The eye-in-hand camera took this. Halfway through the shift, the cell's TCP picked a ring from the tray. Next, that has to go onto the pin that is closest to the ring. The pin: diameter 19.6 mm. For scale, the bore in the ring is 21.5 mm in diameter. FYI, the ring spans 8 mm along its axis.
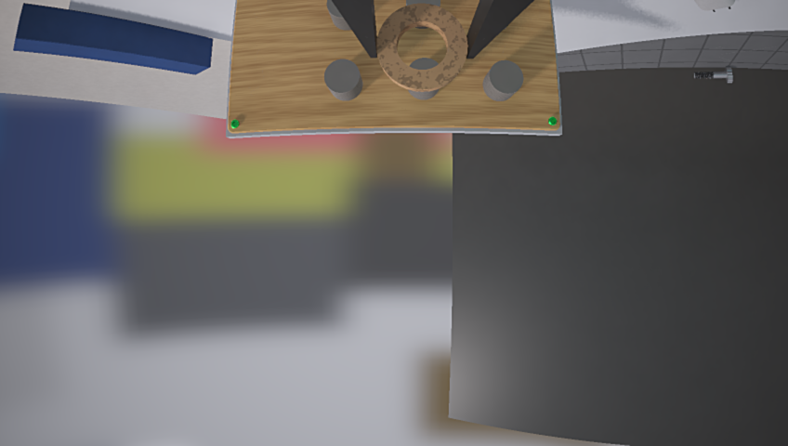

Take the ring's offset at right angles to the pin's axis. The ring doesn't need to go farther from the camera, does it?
Yes, it does.

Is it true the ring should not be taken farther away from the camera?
No

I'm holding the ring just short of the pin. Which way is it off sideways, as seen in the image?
Left.

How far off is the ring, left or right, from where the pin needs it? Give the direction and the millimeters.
3 mm left

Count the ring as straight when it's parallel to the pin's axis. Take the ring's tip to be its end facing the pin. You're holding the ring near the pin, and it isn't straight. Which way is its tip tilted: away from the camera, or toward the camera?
away
